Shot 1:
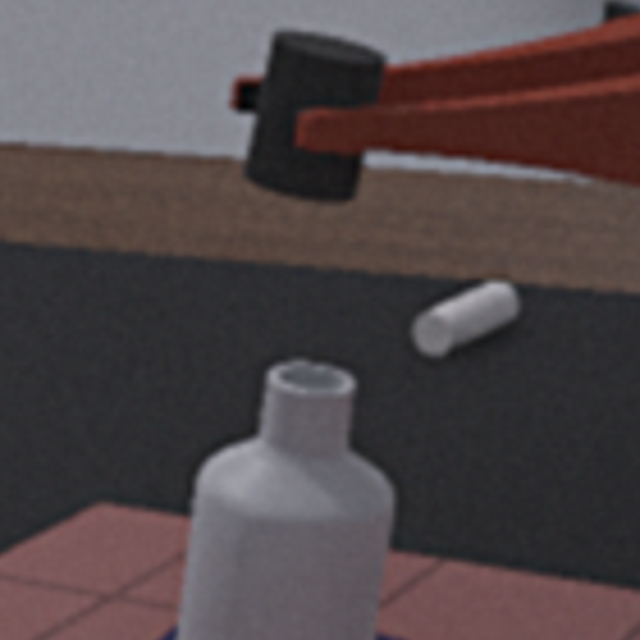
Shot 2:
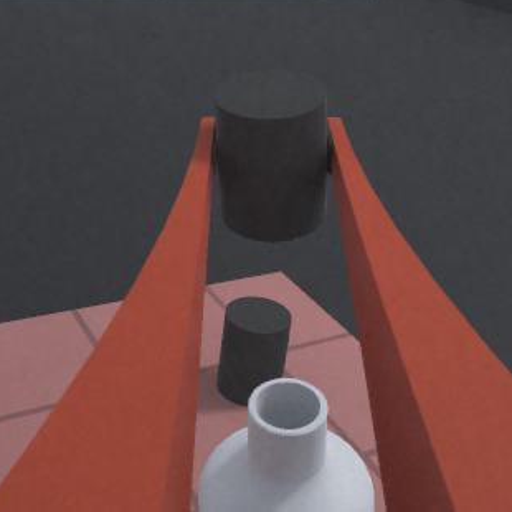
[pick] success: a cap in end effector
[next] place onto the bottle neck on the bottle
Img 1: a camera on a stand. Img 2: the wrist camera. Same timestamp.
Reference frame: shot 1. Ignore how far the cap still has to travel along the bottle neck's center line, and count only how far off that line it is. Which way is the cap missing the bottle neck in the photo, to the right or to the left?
It's missing it to the left.

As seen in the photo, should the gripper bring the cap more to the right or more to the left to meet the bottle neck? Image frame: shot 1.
It should bring it more to the right.

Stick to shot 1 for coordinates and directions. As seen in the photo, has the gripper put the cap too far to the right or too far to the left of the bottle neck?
It has put it too far to the left.

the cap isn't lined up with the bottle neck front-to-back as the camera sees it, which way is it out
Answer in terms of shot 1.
forward, toward the camera

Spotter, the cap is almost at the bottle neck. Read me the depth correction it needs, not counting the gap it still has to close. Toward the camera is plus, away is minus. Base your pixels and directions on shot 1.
-8.5 mm

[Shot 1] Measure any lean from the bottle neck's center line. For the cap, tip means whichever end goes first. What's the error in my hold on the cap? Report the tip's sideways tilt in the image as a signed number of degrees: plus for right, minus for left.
-5°
